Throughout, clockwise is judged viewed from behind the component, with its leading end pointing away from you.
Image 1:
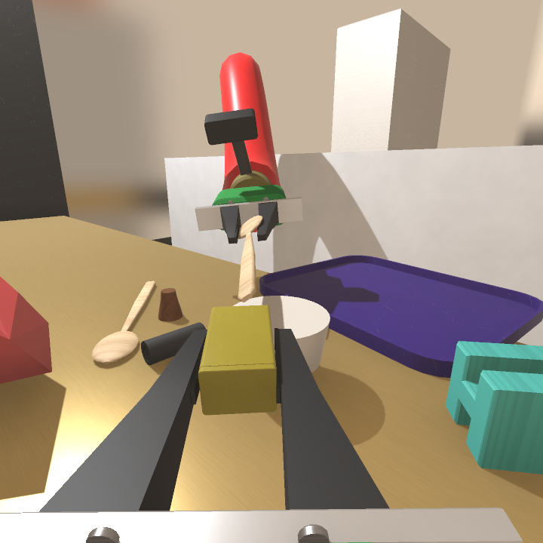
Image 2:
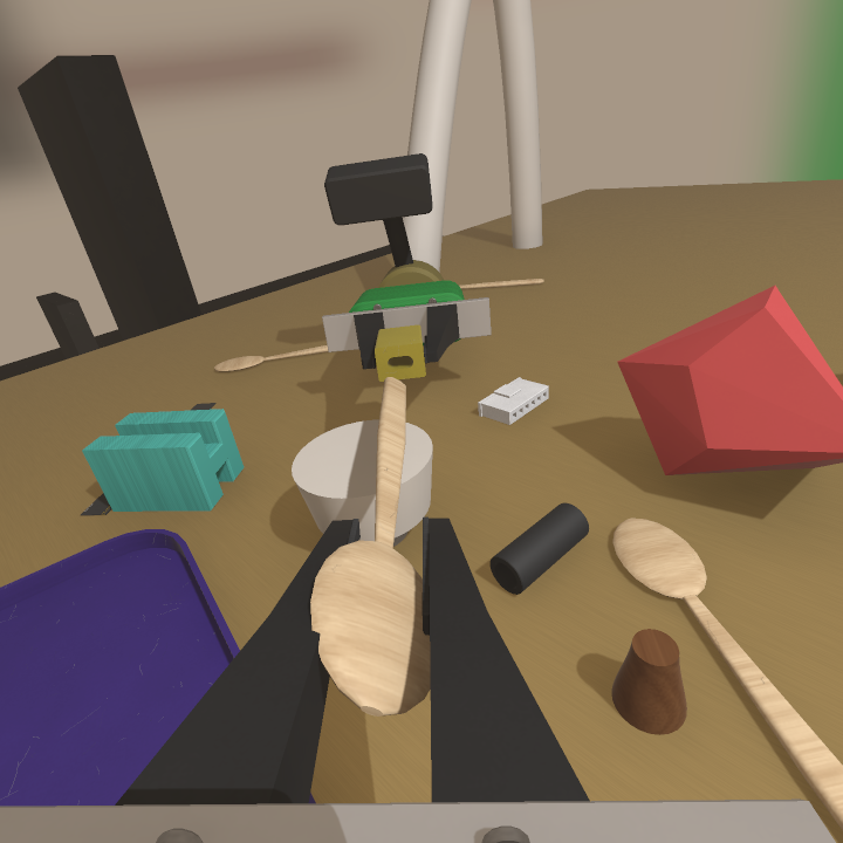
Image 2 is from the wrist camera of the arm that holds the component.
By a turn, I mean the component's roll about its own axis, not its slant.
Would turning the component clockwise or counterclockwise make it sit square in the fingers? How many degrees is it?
31° counterclockwise

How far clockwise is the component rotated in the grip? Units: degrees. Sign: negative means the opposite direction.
+31
